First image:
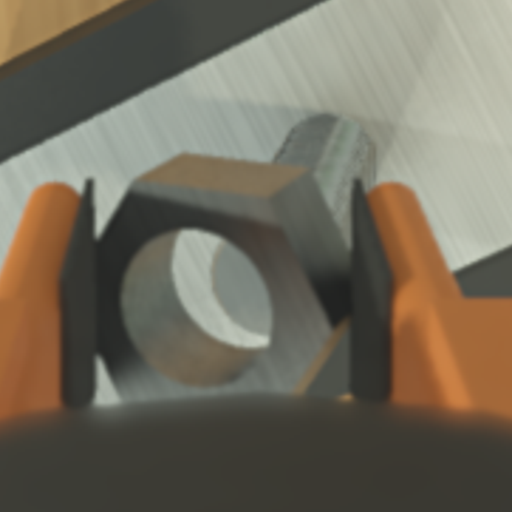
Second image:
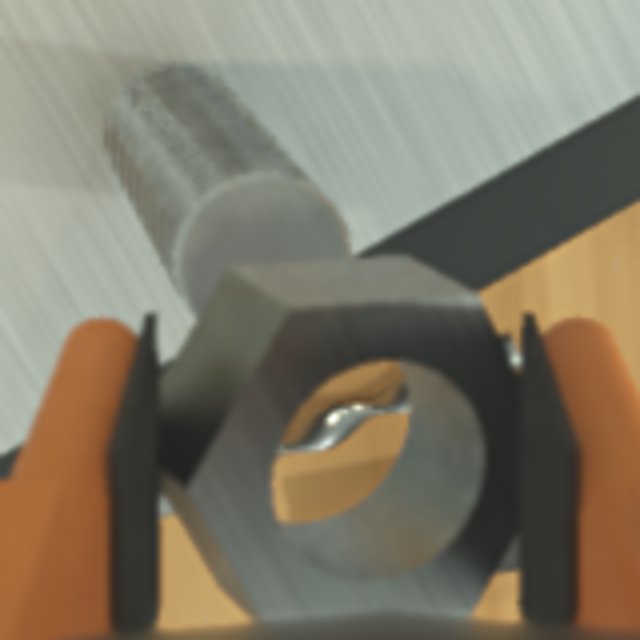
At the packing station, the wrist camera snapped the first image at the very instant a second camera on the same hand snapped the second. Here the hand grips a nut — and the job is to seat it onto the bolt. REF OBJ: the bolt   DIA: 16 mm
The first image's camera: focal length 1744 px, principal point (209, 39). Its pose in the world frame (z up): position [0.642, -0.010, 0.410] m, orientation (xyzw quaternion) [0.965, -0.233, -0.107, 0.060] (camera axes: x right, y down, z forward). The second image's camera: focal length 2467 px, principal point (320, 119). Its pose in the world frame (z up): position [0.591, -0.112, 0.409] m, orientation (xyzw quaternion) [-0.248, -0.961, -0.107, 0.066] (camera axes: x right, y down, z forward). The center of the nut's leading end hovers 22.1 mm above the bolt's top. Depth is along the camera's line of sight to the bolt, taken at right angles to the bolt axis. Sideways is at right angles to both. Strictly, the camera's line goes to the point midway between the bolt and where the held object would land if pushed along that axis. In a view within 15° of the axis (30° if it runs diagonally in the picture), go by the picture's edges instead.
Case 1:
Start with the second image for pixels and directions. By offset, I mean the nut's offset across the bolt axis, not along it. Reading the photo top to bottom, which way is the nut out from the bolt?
Toward the bottom
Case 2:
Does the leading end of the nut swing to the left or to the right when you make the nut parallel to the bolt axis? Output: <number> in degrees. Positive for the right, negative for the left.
12
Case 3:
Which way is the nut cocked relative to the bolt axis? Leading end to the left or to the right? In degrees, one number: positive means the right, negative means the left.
-12
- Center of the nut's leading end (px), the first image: (242, 273)
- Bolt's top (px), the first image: (272, 279)
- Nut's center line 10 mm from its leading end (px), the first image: (208, 299)
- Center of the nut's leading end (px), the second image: (310, 420)
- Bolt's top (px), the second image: (264, 261)
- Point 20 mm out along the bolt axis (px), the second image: (304, 320)
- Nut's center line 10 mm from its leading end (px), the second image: (360, 457)
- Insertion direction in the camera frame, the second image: [-0.18, -0.17, 0.97]
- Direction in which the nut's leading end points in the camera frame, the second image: [-0.37, -0.17, 0.91]
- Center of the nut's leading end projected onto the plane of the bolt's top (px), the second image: (265, 345)
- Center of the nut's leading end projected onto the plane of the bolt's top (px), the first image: (271, 219)
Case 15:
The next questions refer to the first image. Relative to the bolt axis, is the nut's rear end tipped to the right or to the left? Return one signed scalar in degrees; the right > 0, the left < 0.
-10
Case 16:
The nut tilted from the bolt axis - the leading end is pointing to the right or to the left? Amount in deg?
10° right
